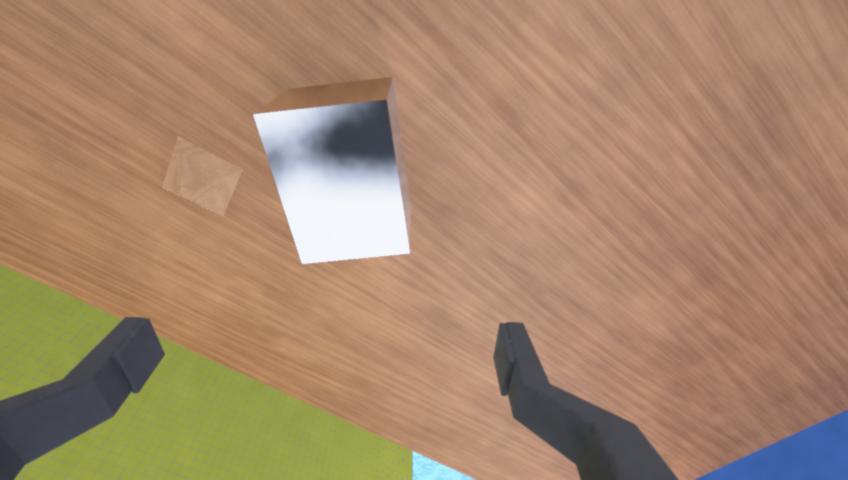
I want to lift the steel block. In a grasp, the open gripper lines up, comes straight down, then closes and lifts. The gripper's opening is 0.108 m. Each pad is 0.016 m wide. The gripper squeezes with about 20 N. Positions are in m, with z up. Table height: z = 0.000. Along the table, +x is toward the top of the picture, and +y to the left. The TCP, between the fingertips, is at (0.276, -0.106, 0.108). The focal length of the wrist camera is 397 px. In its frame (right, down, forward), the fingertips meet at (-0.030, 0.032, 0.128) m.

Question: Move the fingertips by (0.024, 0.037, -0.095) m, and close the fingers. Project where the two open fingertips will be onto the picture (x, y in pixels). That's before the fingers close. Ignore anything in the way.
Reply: (171, 158) and (393, 164)

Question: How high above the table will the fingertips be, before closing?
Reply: 0.012 m

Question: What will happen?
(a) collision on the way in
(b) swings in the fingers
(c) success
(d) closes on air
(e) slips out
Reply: a

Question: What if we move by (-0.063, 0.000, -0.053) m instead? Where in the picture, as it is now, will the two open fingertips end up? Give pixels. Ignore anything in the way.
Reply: (258, 348) and (466, 350)

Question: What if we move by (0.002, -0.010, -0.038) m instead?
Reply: (233, 261) and (503, 266)

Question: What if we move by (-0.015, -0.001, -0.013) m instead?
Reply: (194, 339) and (488, 342)

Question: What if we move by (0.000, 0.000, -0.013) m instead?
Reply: (177, 308) and (488, 313)

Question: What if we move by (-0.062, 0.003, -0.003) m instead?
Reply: (208, 440) and (472, 441)

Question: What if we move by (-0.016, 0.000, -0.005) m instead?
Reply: (182, 358) and (489, 361)

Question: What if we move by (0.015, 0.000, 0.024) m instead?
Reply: (83, 364) and (517, 368)

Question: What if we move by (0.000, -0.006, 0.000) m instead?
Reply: (178, 335) and (515, 339)
